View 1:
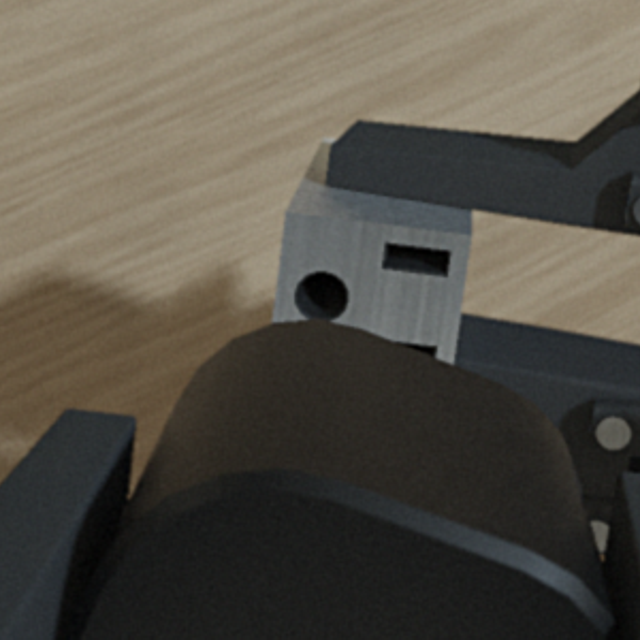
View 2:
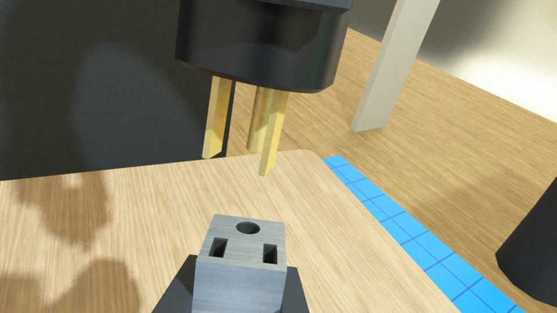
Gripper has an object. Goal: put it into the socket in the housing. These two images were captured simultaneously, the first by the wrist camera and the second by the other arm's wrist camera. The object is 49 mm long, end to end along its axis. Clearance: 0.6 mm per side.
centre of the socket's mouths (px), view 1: [368, 302]
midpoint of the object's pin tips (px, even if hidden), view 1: [373, 408]
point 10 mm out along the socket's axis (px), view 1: [361, 334]
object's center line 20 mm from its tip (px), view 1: [366, 500]
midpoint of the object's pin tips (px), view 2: [246, 157]
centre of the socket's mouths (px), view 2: [246, 239]
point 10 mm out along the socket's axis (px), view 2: [251, 204]
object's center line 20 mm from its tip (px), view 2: [262, 69]
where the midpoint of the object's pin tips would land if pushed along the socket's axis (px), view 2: [235, 243]
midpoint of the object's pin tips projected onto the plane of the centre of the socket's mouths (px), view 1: [389, 323]
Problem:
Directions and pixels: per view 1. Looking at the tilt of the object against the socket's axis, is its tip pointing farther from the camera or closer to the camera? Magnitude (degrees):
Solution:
3° farther
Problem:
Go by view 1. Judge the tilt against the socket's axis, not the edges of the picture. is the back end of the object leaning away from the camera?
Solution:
no
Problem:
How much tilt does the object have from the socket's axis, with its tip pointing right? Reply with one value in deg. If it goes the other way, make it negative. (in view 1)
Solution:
-2
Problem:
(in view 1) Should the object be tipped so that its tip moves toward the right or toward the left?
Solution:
Its tip should move toward the right.
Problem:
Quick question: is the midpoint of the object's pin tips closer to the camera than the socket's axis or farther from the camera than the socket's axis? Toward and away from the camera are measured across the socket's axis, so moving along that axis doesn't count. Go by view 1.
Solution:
farther
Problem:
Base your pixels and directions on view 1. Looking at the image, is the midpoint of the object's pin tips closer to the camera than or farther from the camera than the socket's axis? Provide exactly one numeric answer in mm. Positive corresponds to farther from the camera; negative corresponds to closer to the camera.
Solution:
2.2
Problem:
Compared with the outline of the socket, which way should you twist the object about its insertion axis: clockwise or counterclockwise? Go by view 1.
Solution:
Twist it counterclockwise.
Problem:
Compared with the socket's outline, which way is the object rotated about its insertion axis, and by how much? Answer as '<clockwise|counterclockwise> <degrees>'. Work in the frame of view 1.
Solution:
clockwise 16
